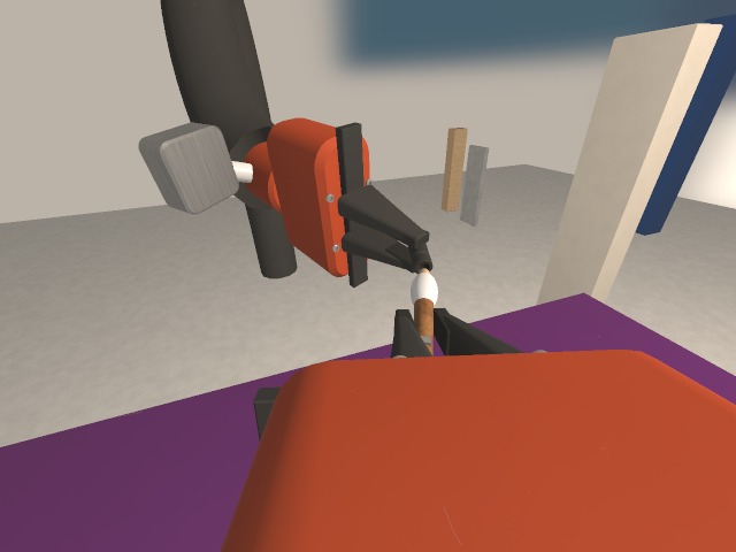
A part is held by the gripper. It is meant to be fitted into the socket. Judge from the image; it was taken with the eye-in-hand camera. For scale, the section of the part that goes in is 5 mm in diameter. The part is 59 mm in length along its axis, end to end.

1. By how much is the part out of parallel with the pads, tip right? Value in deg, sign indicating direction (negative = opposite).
10

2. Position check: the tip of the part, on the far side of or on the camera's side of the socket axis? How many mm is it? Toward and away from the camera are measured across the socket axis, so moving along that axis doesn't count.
0 mm

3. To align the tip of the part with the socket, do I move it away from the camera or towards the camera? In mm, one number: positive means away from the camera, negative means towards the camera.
0
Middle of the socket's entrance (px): (423,267)
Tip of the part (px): (424,272)
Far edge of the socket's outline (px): (424,272)
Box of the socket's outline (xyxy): [417, 263, 429, 272]
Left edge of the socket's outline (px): (417,269)
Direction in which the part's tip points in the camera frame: [0.14, -0.68, 0.72]
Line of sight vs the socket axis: 41°
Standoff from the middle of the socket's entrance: 3 mm
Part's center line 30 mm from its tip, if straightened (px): (437,319)
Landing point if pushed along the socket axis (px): (423,268)
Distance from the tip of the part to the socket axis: 0 mm
